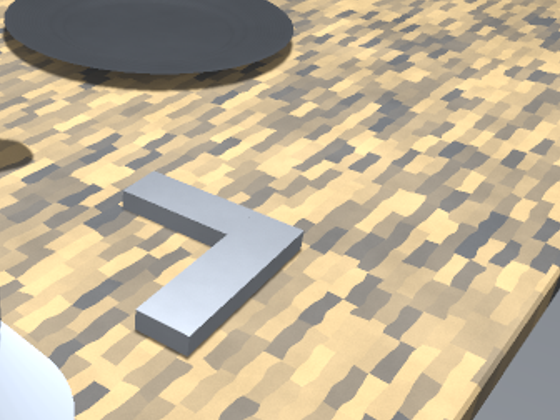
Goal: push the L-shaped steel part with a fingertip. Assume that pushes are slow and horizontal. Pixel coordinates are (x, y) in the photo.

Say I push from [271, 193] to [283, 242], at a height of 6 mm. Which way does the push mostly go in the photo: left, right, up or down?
down

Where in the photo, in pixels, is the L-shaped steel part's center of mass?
[209, 248]

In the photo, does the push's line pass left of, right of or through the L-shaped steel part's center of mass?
Right of it

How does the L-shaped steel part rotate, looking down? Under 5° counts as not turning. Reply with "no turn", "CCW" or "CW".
CW
